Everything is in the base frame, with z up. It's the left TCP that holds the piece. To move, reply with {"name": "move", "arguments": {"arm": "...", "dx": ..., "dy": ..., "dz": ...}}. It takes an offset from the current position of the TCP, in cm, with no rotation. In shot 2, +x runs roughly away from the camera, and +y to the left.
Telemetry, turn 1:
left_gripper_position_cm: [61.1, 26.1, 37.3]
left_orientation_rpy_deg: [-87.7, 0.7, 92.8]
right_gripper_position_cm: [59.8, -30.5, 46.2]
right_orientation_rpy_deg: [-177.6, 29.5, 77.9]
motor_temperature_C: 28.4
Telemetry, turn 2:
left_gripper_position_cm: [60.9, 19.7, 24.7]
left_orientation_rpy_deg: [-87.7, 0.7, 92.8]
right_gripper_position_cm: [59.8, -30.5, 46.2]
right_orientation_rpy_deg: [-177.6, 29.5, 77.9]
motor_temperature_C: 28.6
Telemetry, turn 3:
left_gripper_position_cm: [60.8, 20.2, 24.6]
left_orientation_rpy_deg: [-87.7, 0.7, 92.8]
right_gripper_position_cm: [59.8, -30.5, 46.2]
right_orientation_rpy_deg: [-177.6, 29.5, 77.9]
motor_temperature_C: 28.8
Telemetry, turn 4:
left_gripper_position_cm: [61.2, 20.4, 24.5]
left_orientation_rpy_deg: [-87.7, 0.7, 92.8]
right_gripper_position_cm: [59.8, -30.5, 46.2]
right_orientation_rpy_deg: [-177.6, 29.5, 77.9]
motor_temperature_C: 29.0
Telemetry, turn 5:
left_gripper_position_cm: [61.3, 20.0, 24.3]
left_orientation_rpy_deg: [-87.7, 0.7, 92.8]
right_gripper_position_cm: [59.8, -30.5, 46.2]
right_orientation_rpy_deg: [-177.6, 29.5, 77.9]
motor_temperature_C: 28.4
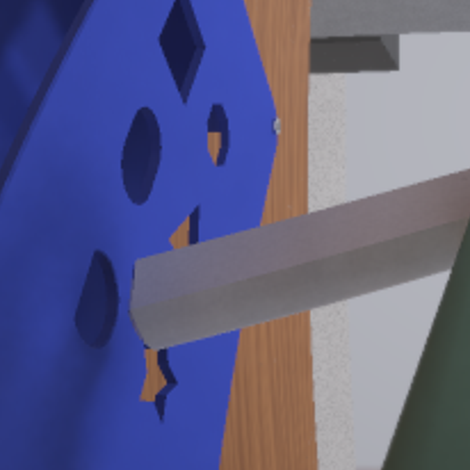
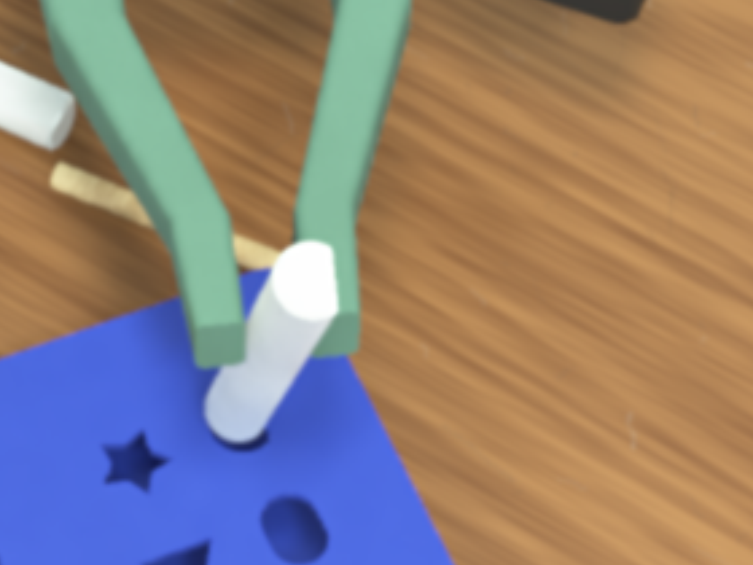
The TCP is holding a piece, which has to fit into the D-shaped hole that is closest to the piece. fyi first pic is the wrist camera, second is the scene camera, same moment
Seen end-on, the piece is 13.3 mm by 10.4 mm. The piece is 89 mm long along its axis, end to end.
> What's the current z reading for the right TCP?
46.2
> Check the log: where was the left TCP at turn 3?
[60.8, 20.2, 24.6]
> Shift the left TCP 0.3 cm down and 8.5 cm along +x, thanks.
{"name": "move", "arguments": {"arm": "left", "dx": 8.5, "dy": 0.0, "dz": -0.3}}
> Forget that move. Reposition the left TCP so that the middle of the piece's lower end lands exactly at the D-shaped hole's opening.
{"name": "move", "arguments": {"arm": "left", "dx": 0.1, "dy": -0.1, "dz": -0.6}}
